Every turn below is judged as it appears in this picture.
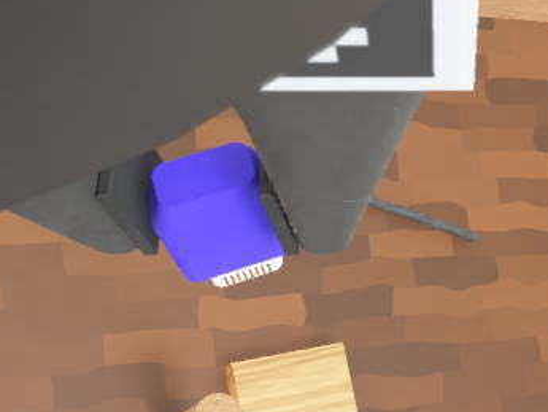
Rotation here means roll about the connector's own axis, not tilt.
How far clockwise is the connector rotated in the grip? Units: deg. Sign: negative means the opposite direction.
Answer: -19
